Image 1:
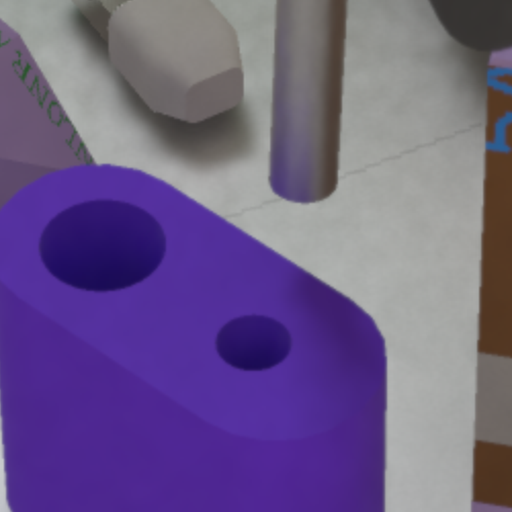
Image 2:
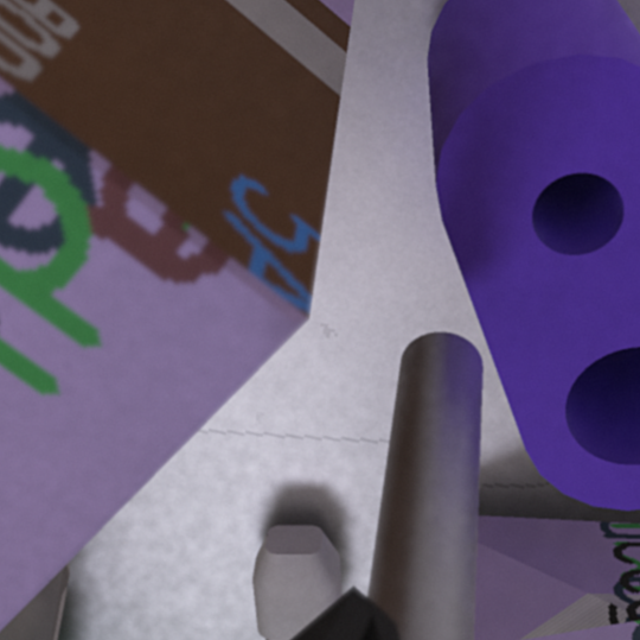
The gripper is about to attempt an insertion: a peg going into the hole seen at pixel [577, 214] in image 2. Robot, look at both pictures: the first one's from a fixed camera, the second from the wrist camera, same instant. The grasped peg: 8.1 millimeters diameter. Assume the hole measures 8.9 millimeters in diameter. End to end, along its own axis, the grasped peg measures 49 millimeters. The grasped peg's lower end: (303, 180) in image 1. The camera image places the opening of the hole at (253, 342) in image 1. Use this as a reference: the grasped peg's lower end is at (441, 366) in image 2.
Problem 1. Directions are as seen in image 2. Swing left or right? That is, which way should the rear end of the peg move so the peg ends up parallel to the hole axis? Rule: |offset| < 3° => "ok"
right
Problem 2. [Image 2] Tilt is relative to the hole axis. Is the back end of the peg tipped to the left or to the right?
left
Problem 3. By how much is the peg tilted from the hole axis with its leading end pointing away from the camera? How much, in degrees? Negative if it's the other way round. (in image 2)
-2
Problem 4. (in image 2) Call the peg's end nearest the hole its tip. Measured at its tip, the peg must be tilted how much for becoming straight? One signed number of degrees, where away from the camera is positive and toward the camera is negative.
+2°
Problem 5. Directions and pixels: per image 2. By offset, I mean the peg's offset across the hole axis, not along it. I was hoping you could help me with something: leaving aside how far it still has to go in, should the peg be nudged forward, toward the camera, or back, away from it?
forward
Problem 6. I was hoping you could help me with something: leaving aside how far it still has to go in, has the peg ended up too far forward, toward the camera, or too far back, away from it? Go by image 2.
back
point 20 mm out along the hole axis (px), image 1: (251, 223)
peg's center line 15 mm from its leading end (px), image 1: (307, 81)
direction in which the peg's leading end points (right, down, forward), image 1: [-0.03, 0.75, 0.67]
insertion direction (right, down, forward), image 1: [0.01, 0.68, 0.73]
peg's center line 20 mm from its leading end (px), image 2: (429, 497)
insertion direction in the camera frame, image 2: [0.12, -0.49, 0.86]
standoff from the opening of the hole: 10 mm
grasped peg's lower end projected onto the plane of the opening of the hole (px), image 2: (438, 320)
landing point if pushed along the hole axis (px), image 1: (303, 237)
